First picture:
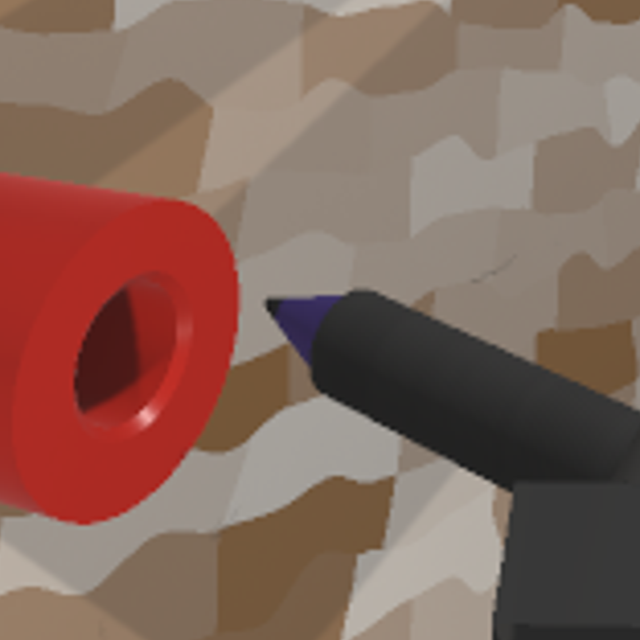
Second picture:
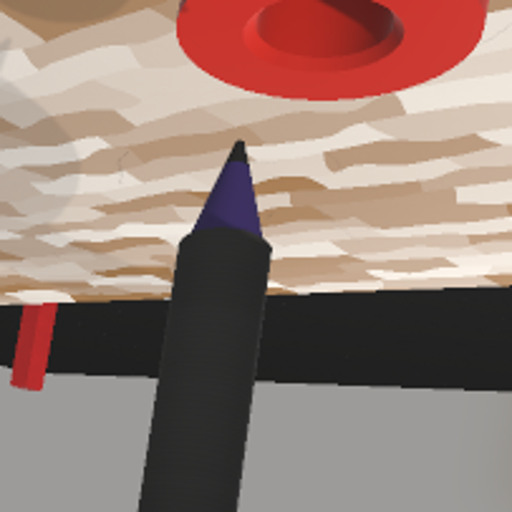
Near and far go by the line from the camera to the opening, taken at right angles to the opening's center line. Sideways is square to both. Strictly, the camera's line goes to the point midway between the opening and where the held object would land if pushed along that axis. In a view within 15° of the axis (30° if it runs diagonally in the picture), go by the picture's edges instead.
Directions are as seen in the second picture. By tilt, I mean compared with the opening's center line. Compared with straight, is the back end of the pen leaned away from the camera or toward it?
Toward the camera
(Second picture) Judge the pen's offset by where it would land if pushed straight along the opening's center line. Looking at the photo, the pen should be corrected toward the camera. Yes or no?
Yes
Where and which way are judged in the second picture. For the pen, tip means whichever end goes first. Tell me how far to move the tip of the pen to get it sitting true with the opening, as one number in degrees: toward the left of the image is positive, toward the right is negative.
-2°
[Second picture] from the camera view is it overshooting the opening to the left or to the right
to the left
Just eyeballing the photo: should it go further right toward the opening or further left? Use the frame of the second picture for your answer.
It should go further right.
